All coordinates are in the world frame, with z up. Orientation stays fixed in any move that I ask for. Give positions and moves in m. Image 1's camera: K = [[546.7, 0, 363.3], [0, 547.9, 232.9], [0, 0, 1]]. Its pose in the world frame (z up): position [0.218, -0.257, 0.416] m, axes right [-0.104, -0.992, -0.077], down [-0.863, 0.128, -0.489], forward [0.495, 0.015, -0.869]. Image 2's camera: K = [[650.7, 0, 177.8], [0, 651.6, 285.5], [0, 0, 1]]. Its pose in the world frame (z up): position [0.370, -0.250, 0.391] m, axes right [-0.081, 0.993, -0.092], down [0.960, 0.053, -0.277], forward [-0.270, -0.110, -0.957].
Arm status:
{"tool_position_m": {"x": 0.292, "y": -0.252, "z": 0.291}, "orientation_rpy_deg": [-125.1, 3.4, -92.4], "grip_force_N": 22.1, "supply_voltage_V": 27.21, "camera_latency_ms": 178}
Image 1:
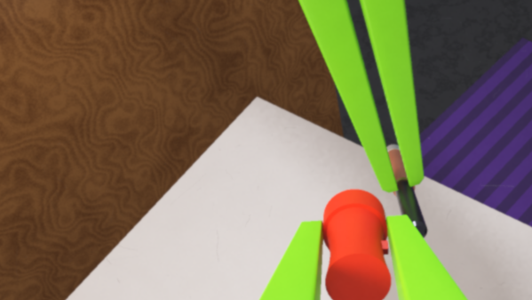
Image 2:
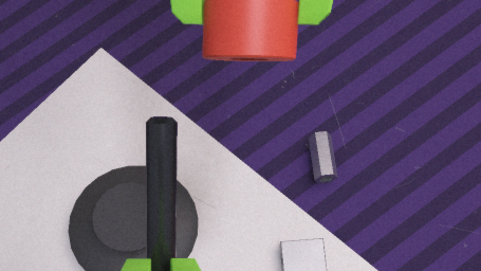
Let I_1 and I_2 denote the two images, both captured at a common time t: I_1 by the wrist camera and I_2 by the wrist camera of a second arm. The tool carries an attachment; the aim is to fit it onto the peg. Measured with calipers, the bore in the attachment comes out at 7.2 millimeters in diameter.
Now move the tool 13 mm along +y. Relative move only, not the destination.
{"x": 0.000, "y": 0.013, "z": 0.000}
